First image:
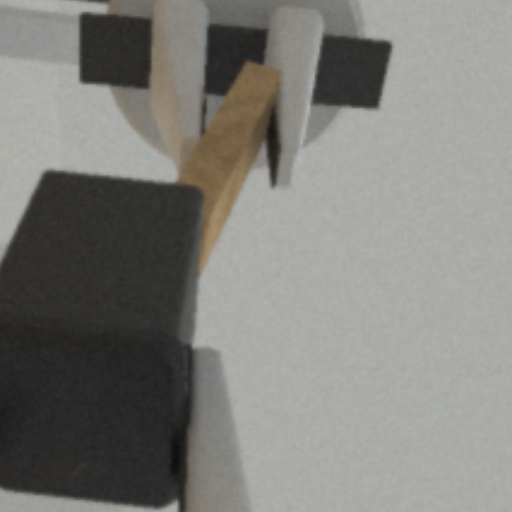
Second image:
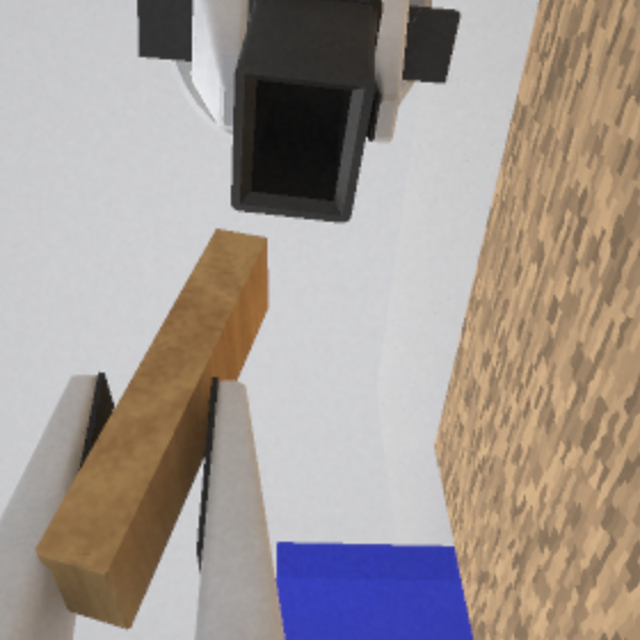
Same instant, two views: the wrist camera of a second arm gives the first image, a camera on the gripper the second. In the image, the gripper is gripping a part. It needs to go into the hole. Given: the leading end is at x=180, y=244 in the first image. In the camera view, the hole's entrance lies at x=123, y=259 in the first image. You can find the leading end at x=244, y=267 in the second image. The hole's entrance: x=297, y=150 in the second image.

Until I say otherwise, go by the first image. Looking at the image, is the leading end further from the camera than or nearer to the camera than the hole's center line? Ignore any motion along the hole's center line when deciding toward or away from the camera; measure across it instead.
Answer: further

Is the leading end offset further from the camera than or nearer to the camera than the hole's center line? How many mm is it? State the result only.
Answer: 11.5 mm further

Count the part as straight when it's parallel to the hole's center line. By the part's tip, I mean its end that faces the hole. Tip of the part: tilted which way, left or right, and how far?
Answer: 11° to the left

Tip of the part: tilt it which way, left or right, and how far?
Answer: 11° to the right

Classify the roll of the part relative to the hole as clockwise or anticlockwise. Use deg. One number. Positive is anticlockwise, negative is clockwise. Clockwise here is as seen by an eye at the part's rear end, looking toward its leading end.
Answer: 5

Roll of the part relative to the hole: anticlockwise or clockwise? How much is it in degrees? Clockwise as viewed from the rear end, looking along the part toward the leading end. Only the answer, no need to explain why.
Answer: 5° anticlockwise

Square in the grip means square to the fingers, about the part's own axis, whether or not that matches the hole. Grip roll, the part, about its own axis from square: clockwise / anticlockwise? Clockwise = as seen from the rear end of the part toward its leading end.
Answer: anticlockwise
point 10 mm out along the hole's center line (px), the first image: x=134, y=222
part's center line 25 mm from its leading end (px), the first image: x=216, y=176
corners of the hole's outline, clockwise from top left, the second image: x=255, y=85, x=352, y=96, x=333, y=207, x=249, y=197
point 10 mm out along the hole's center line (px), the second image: x=293, y=181
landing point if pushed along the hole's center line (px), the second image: x=257, y=199
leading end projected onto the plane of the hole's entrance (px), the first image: x=165, y=319

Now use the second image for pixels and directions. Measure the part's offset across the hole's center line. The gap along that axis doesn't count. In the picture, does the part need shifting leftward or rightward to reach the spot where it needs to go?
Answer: It needs shifting rightward.

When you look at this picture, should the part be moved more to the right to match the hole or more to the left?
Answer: right
